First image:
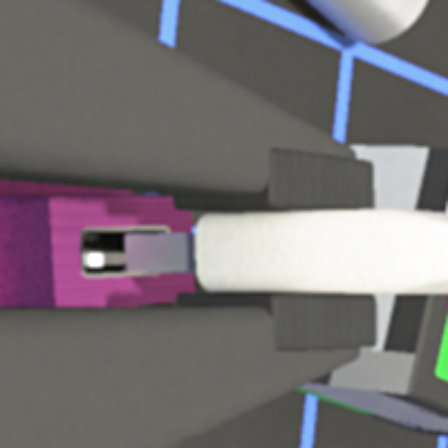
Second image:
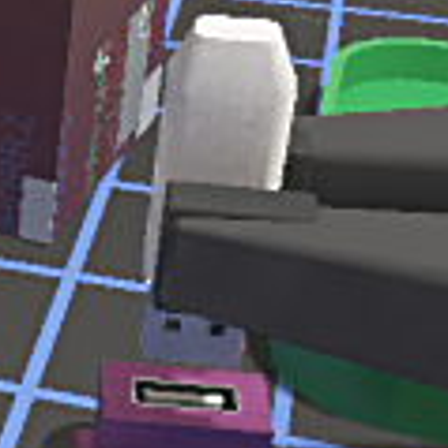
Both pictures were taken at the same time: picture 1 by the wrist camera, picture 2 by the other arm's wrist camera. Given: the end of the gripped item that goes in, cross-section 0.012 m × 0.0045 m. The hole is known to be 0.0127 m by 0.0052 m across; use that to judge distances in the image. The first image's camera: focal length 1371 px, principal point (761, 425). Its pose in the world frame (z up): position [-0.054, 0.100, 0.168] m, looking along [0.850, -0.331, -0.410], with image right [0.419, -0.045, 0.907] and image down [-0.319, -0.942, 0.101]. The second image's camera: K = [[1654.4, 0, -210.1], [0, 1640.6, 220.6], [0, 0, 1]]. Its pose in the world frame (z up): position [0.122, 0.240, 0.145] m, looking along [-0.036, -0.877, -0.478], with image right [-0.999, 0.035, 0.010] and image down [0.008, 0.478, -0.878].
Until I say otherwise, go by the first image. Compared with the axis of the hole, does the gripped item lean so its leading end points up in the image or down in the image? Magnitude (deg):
Down, 3 degrees
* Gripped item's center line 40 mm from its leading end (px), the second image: (232, 70)
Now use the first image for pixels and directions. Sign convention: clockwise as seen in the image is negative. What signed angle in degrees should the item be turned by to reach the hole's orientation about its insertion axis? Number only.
4
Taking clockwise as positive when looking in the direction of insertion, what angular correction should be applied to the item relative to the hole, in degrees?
-4°
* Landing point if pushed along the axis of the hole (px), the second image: (183, 394)
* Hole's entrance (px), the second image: (185, 395)
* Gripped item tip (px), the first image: (165, 254)
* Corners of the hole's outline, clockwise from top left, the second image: (133, 379), (234, 388), (237, 411), (135, 402)
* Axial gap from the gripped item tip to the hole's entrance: 6.3 mm
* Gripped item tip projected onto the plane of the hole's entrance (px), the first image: (128, 252)
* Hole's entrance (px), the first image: (127, 251)
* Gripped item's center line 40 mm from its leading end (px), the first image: (430, 252)
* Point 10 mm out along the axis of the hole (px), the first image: (186, 255)
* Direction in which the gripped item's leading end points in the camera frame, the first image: [-0.91, -0.05, 0.41]
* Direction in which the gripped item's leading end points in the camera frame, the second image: [0.01, 0.85, 0.52]
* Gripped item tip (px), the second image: (189, 353)
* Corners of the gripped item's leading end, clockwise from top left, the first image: (123, 233), (203, 237), (204, 273), (125, 272)
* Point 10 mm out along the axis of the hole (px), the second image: (195, 329)
